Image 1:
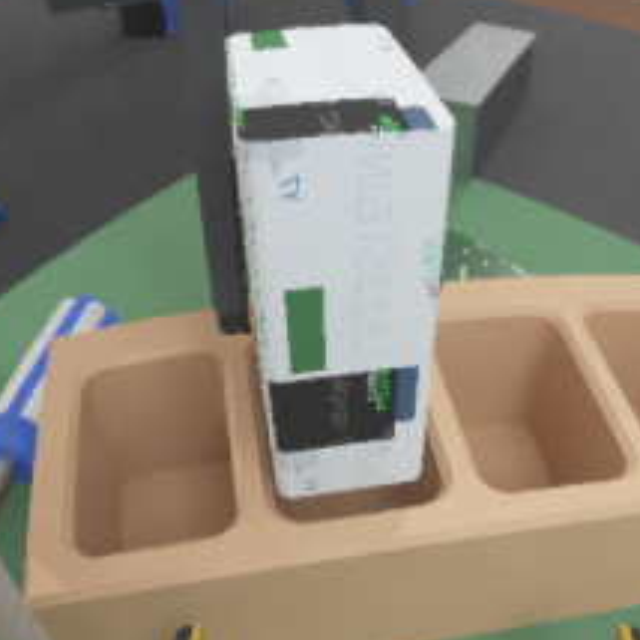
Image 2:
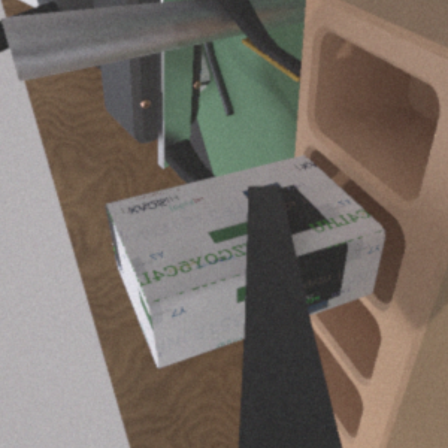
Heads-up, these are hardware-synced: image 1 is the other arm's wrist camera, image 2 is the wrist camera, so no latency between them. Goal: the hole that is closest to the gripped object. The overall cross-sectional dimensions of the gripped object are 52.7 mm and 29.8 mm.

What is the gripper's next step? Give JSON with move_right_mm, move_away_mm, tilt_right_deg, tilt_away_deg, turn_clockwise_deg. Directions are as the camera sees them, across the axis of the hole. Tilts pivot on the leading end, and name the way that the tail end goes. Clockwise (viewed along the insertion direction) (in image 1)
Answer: {"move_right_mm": 2.1, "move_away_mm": 1.0, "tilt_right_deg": 0, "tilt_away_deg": 0, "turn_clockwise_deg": 0}

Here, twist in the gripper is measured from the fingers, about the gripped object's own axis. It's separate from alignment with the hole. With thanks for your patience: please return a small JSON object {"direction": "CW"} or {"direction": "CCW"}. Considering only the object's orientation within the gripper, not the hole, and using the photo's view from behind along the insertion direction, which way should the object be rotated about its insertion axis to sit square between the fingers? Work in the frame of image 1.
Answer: {"direction": "CW"}

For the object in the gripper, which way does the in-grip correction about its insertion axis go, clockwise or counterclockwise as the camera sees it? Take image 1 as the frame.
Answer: clockwise

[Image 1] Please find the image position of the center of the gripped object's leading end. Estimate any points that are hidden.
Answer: (331, 400)

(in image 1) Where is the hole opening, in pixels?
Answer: (341, 407)

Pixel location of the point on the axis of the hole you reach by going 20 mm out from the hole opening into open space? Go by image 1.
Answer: (339, 340)

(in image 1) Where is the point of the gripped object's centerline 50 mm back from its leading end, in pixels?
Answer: (326, 205)

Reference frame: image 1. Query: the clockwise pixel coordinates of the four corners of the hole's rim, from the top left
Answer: (251, 337), (391, 320), (450, 495), (277, 521)

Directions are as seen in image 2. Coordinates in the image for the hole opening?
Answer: (343, 224)

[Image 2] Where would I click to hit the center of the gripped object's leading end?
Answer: (335, 221)

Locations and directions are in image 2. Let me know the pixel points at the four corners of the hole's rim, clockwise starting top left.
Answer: (306, 145), (404, 231), (384, 312), (300, 219)

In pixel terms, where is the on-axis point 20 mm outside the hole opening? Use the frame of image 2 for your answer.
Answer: (295, 239)

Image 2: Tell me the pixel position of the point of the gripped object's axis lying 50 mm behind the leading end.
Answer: (207, 259)

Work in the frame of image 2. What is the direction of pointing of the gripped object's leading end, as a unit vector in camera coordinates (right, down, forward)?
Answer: [0.92, -0.26, 0.29]

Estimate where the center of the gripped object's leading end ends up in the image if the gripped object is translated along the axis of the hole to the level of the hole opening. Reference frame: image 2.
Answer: (343, 219)

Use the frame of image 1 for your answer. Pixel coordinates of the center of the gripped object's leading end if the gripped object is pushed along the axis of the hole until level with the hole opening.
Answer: (332, 410)

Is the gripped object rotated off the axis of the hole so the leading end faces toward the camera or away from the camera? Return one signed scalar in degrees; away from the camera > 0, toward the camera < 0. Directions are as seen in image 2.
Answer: 0.0
